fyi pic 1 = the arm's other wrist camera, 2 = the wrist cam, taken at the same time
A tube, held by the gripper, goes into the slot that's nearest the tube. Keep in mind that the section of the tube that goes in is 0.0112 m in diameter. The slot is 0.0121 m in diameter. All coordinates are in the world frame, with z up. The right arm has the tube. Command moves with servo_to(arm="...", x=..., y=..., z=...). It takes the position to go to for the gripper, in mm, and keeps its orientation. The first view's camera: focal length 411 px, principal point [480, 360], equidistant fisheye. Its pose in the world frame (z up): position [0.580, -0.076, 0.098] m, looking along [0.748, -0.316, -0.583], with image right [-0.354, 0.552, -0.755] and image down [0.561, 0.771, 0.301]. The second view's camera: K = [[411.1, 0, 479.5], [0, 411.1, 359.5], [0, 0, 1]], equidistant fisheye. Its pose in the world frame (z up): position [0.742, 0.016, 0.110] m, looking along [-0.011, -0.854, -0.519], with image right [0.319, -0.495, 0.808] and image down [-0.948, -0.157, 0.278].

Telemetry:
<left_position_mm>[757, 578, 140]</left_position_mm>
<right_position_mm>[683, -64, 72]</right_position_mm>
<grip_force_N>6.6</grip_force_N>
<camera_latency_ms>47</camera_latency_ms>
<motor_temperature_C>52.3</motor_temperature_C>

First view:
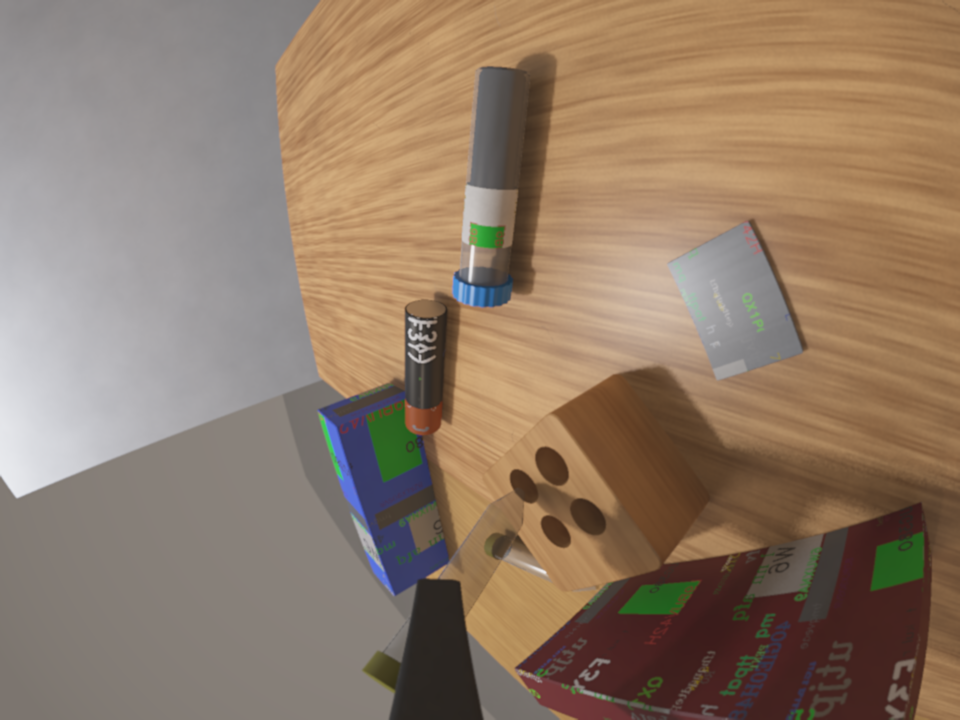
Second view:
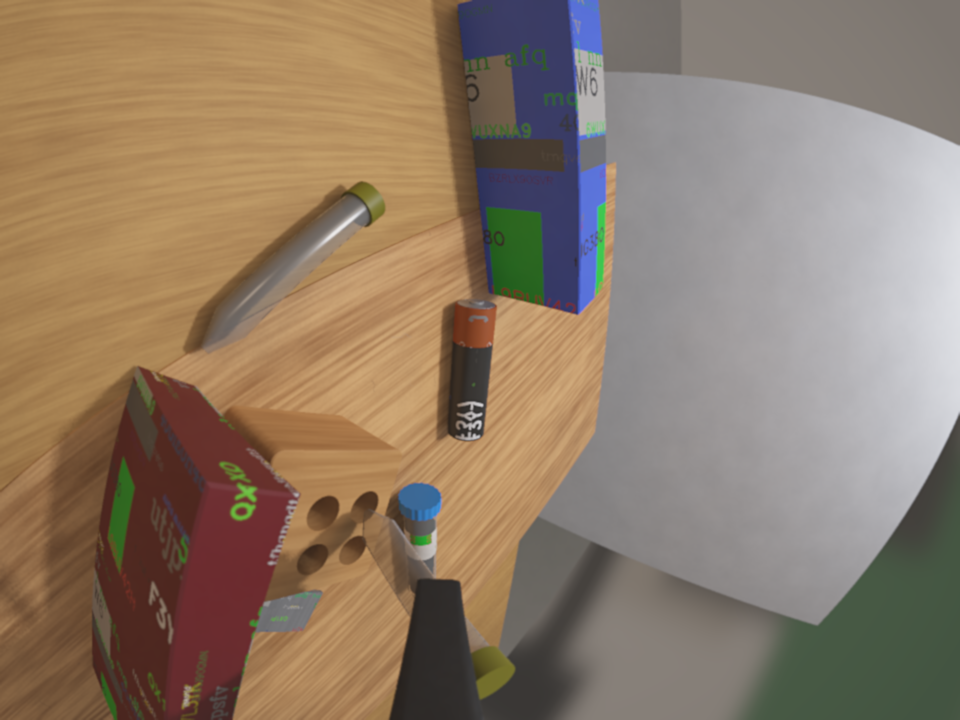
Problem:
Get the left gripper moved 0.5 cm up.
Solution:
servo_to(arm="left", x=757, y=578, z=145)
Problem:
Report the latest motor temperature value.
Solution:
52.3 C
